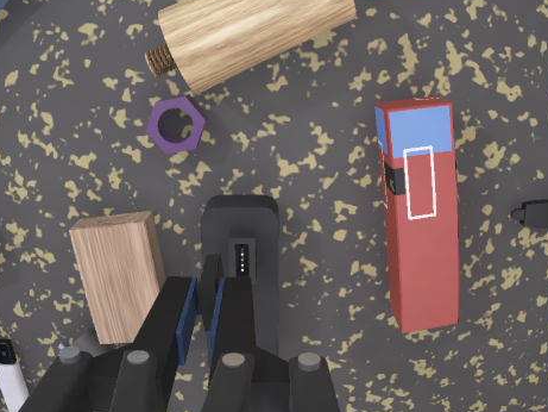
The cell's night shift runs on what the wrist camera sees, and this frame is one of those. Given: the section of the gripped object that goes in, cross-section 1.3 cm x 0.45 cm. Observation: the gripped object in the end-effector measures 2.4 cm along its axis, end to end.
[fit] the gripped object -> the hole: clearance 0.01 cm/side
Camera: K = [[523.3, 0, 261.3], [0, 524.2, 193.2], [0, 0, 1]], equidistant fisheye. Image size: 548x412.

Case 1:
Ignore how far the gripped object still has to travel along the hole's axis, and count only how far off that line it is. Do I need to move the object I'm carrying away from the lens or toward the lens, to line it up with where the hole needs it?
I need to move it away from the lens.

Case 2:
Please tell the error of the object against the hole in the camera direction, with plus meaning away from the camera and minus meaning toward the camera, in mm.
-2.9 mm

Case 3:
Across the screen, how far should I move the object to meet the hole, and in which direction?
7.7 mm to the right

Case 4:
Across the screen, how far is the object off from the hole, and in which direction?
7.7 mm to the left

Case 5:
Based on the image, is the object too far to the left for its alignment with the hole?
Yes

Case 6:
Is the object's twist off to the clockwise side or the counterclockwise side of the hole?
counterclockwise

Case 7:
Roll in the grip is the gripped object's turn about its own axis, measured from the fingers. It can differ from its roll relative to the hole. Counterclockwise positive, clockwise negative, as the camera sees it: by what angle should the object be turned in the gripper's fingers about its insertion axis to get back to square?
-6.7°

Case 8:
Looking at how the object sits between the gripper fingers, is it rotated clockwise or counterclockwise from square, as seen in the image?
Counterclockwise

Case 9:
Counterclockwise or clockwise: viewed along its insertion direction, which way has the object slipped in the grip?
It has slipped counterclockwise in the grip.
